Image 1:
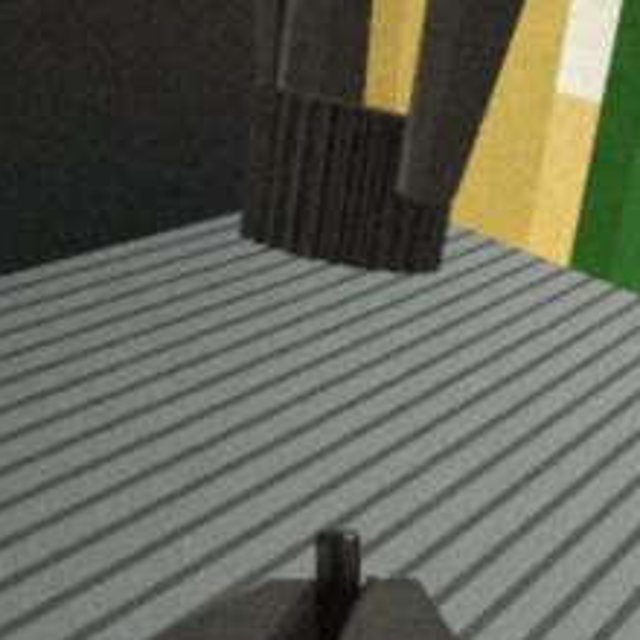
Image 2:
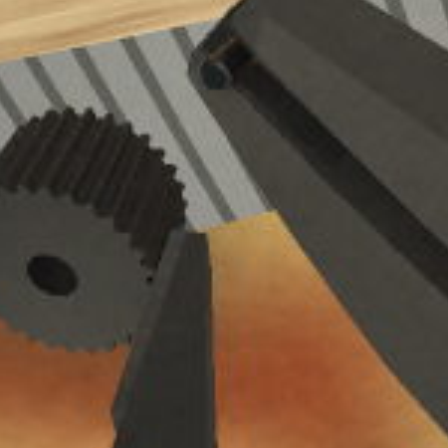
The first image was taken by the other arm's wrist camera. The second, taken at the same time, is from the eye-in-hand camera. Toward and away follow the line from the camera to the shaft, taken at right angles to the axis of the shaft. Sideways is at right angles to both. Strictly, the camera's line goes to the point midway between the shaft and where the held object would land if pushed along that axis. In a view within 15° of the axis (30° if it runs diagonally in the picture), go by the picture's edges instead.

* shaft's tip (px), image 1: (337, 531)
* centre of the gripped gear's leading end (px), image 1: (341, 250)
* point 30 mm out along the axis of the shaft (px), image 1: (331, 262)
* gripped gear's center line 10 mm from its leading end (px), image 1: (355, 157)
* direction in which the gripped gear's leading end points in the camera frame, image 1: [-0.20, 0.93, 0.31]
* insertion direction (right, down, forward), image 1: [0.01, 0.99, 0.11]
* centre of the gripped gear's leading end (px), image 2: (92, 191)
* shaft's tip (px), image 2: (214, 78)
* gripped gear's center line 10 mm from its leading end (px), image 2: (67, 244)
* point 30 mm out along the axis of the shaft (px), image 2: (94, 190)
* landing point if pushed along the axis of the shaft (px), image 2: (218, 73)
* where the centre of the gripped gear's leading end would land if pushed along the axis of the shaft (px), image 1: (348, 531)

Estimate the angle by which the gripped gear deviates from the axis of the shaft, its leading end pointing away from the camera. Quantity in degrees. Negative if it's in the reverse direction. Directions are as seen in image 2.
11.9

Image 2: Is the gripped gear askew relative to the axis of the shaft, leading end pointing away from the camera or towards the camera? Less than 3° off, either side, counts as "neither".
away

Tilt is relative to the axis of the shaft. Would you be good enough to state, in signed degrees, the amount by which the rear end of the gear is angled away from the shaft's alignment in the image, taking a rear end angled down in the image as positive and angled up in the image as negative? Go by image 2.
+12.6°

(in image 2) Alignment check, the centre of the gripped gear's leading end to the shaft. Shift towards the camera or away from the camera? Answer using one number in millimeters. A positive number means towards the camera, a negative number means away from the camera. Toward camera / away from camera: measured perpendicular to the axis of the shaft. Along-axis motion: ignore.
-1

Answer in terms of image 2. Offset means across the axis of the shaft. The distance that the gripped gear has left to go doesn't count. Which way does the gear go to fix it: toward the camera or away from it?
Away from the camera, 1 mm.
